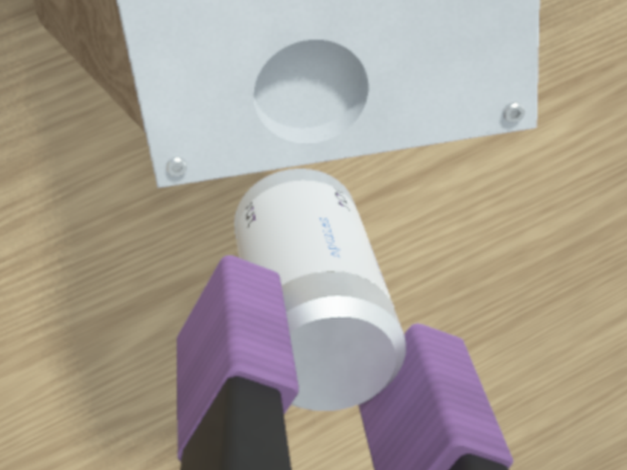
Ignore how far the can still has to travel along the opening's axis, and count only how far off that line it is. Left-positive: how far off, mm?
10.4 mm
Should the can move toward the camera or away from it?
toward
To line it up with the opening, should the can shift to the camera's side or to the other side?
the camera's side
